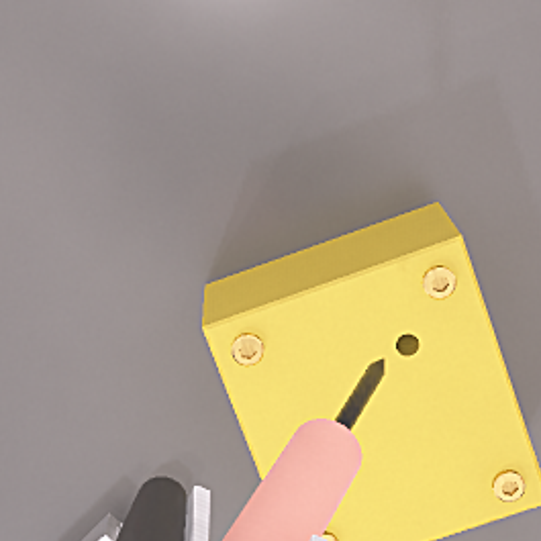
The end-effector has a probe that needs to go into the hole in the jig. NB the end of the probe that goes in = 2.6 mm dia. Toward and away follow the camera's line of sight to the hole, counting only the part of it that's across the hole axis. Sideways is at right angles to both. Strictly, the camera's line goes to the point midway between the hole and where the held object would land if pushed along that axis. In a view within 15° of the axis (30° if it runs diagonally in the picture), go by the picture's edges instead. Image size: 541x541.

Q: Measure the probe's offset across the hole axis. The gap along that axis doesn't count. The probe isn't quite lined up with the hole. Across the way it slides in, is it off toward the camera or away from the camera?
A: toward

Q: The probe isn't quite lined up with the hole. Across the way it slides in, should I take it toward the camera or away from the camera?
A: away

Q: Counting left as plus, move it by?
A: -4.1 mm

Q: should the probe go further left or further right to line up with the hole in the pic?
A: further right

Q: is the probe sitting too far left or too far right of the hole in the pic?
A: too far left

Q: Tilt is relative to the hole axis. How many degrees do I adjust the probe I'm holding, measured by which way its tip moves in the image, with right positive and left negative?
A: -22°

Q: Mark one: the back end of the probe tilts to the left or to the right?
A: left

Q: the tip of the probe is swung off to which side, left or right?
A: right
